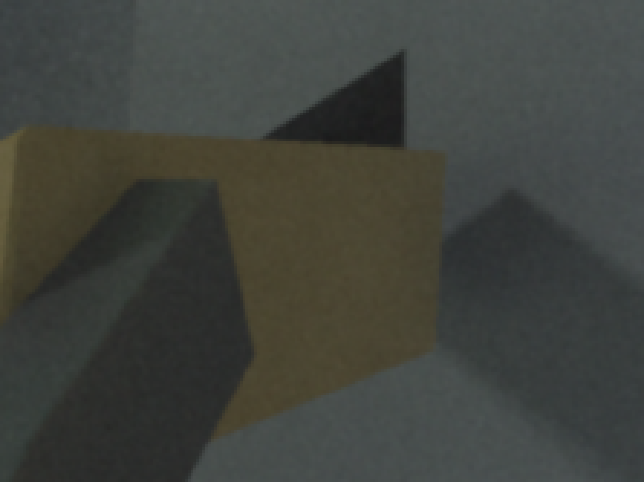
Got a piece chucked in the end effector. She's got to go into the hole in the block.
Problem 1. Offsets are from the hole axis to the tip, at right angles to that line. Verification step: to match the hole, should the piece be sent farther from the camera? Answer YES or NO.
YES
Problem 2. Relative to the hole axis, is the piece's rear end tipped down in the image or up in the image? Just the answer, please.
up
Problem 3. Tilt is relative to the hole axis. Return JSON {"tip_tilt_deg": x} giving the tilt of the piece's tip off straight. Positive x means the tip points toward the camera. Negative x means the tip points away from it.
{"tip_tilt_deg": -4.7}
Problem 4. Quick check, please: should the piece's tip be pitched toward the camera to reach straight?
Yes
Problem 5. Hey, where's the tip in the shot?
(385, 249)
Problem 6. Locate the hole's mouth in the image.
(351, 144)
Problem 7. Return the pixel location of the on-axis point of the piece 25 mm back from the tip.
(310, 260)
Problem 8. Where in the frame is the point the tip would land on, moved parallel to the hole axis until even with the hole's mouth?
(415, 238)
